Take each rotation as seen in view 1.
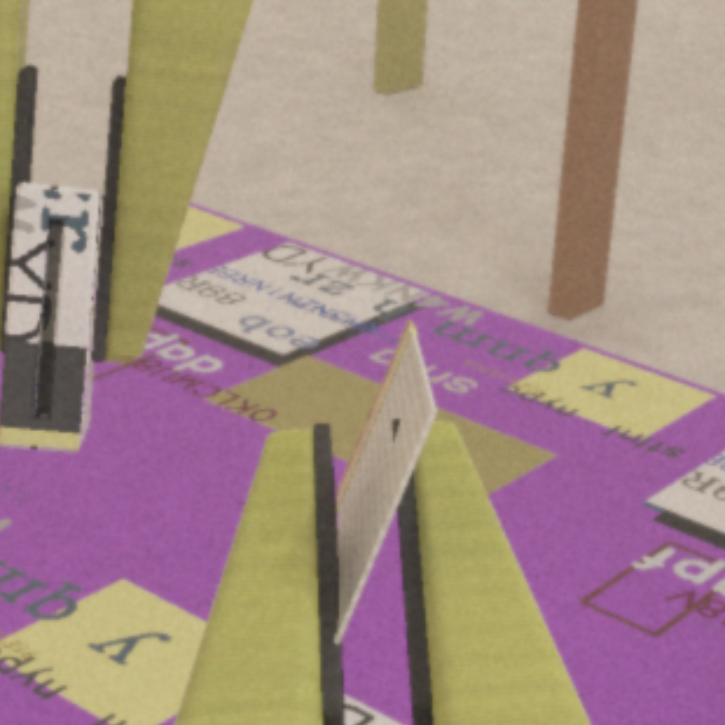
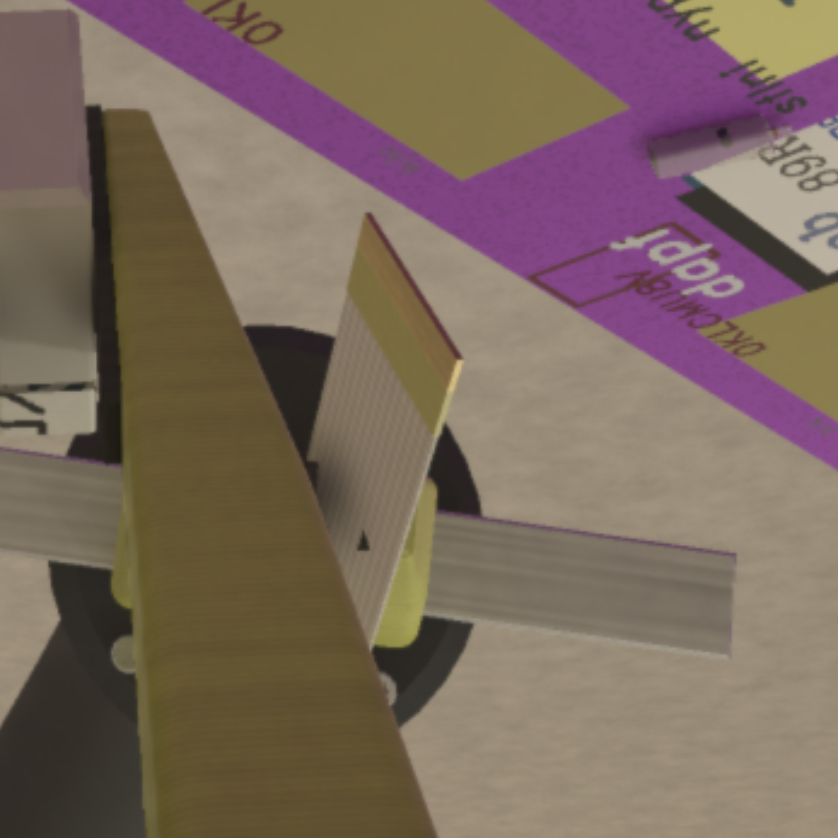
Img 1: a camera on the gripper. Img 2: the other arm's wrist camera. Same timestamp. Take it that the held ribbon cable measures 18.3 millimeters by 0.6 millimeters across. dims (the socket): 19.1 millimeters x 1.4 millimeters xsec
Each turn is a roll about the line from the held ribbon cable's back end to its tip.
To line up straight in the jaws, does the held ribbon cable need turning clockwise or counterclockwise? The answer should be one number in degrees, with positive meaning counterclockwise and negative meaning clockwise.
26
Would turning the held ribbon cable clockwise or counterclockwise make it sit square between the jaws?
Counterclockwise
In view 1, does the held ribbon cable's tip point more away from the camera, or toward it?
Away
